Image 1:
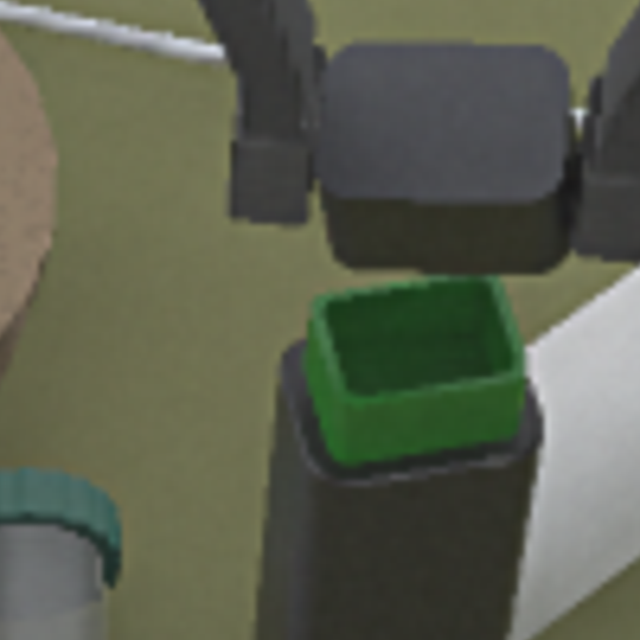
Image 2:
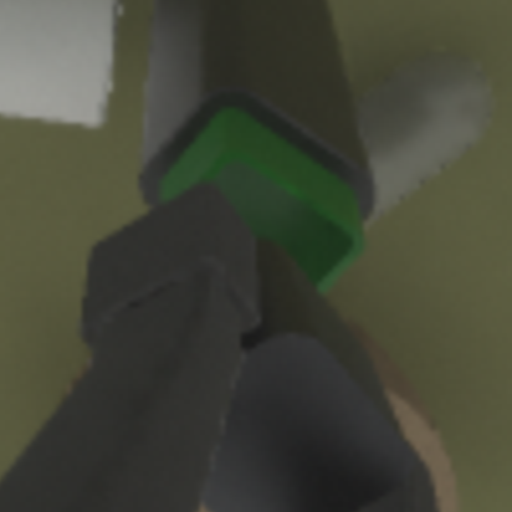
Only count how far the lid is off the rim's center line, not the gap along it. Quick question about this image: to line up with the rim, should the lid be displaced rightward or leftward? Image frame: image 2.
It should be displaced rightward.
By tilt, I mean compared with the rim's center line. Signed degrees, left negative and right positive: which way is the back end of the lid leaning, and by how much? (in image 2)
+10°
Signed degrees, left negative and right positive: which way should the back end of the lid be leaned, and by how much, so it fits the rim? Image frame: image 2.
-10°
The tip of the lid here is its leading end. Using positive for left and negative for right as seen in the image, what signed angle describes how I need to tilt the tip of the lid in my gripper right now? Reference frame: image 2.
-10°
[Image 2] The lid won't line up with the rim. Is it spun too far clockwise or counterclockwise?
It's spun 19° too far clockwise.
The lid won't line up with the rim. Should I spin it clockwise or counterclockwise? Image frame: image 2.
Spin it 19° counterclockwise.
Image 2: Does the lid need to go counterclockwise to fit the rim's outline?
Yes
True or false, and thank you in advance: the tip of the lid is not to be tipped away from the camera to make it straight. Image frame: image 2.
False
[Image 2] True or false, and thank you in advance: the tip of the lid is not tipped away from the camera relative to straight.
True
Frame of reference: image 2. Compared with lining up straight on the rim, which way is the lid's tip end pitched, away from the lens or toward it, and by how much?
Toward the lens, 5°
